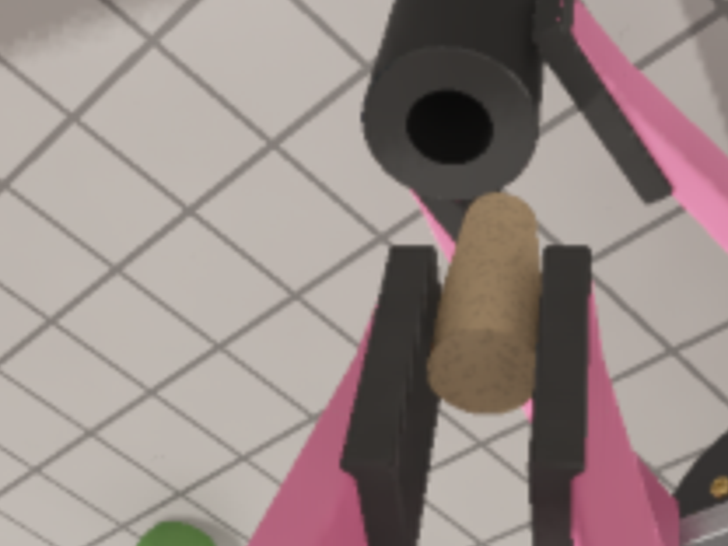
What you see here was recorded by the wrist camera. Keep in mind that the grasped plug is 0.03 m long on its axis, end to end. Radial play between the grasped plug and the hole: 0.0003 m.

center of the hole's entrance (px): (449, 128)
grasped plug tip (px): (500, 222)
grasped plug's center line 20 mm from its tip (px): (490, 317)
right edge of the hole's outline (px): (493, 135)
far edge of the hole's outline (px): (444, 164)
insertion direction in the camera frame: [0.05, -0.63, 0.77]
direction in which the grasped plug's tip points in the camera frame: [0.04, -0.62, 0.78]
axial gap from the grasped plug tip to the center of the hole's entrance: 24.3 mm
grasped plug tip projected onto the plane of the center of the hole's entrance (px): (512, 126)
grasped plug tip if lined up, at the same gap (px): (431, 224)
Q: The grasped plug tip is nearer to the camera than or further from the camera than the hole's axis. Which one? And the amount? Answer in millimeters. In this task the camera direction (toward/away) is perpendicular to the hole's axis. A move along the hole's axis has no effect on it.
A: 2.0 mm nearer
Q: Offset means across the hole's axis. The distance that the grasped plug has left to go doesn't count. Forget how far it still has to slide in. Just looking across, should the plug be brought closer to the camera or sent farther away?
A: farther away
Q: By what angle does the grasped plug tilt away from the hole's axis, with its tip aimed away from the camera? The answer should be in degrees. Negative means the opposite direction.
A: 1.2
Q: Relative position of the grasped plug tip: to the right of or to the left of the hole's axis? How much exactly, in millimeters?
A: 9.1 mm right
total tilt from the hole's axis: 1.2°
